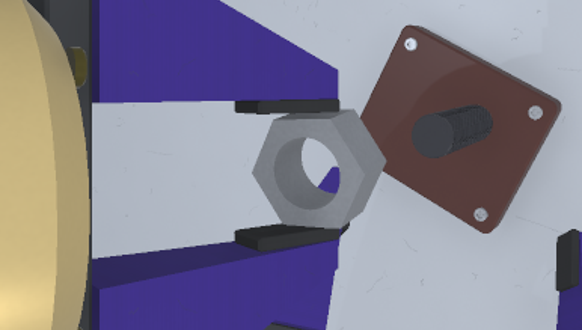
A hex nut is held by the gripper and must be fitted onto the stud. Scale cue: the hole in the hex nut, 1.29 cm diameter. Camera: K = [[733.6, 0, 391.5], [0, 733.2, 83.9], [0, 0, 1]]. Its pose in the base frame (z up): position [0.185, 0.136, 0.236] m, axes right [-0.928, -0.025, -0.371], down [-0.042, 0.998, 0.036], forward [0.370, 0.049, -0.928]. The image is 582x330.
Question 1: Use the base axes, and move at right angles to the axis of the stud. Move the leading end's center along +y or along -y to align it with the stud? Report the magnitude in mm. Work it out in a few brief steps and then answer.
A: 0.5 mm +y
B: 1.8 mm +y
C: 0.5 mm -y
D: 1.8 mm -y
Move toward the bottom of the picture ≈ 1.5 mm, along [-0.34, 0.94, 0.00]
Move to the far side ≈ 1.2 mm, along [0.94, 0.34, 0.00]
y: 1.5 × 0.94 + 1.2 × 0.34 = 1.8 mm
Answer: B
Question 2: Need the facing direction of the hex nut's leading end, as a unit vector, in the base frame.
[0.01, -0.11, -0.99]
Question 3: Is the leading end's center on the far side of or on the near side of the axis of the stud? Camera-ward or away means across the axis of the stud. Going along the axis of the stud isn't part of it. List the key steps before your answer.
Leading end at [332, 159], stud at [431, 136]
Gap along the axis ≈ 59.8 mm
Pushed straight on, it lands at [434, 129]
Its miss has a component of 4.5 px to the near side
Scale that way ≈ 3.6 px/mm
Offset = 4.5 / 3.6 = 1.2 mm
Answer: Near side
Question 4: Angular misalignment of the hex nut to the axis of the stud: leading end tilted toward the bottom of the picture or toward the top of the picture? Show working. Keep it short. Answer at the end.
Leading end at [332, 159]
10 mm back along its center line: [306, 173]
If it were straight, that would be at [306, 167]
The difference has a component of 5.9 px toward the bottom of the picture
At about 5.77 px/mm, that's 5.9 / 5.77 = 1.0 mm
Its tail end leans asin(1.0 / 10) = 6° that way, so its leading end points toward the top of the picture
Answer: Up
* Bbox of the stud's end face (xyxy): [411, 114, 452, 158]
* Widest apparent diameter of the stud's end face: 44 px
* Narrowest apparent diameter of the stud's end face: 41 px
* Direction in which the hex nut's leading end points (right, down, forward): [0.36, -0.14, 0.92]
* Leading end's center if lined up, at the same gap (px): [328, 169]
